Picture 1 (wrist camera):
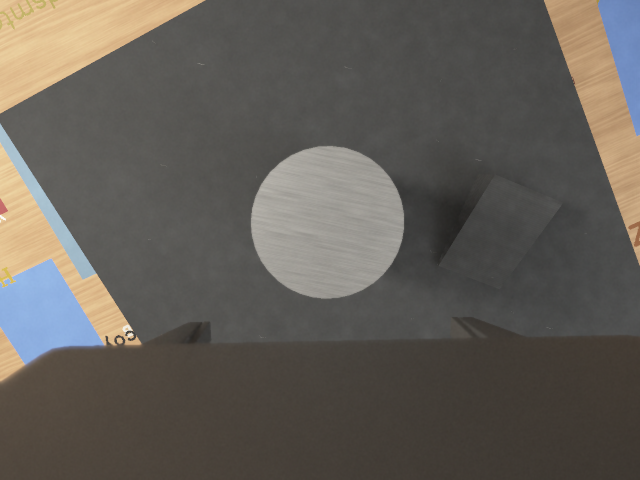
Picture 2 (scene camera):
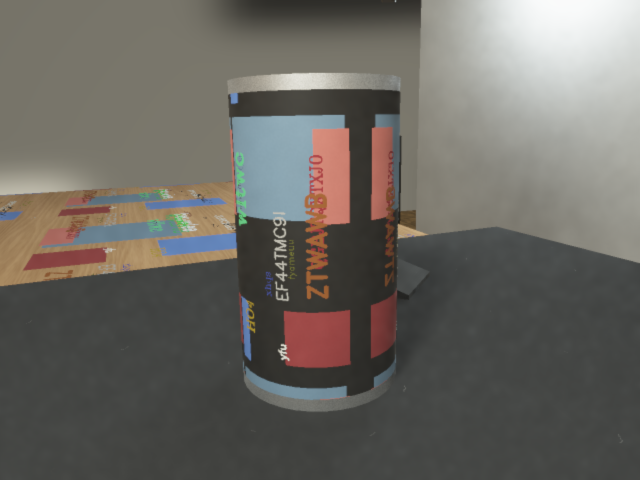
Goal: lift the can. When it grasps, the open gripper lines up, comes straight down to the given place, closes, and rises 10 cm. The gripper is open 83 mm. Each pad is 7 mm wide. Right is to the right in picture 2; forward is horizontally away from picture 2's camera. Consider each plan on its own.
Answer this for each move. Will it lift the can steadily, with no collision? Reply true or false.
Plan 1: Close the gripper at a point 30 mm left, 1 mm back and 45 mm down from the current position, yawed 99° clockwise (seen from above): true
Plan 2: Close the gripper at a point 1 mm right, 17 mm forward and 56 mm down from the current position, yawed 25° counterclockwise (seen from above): false
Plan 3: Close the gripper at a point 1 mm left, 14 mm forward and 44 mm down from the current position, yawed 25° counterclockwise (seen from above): false
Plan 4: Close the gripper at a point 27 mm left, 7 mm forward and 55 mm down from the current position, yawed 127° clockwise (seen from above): true
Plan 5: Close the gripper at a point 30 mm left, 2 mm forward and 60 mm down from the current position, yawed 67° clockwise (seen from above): true
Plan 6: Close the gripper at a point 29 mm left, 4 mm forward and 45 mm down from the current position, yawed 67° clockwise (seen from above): true
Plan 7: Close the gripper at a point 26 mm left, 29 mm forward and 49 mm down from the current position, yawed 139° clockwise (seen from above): false
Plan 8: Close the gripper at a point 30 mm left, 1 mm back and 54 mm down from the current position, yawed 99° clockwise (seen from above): true
